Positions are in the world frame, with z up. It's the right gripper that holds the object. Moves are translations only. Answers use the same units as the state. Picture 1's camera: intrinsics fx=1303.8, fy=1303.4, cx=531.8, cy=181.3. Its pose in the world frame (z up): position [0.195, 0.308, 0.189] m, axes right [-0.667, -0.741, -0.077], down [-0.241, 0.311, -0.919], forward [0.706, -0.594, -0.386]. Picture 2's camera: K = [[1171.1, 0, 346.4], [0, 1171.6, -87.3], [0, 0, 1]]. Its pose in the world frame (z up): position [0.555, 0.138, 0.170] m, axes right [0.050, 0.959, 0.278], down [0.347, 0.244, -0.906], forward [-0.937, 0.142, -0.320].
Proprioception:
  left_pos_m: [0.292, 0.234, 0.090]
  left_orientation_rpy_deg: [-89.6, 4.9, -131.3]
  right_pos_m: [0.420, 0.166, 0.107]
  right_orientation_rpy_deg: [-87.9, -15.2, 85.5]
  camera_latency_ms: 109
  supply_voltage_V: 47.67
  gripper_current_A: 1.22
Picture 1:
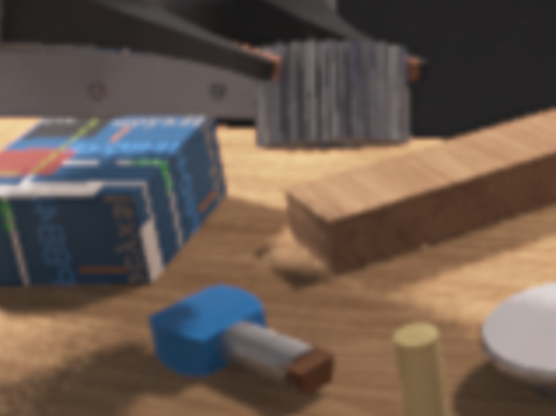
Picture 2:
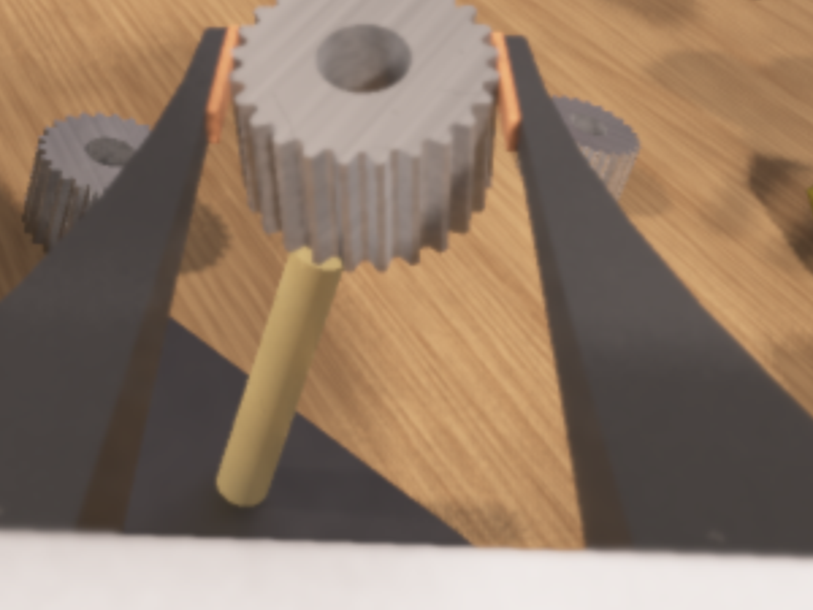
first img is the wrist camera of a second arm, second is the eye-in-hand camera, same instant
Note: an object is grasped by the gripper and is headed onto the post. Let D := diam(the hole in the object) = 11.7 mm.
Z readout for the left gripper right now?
0.090 m

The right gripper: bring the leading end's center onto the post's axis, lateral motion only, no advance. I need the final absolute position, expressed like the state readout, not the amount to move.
[0.392, 0.170, 0.107]
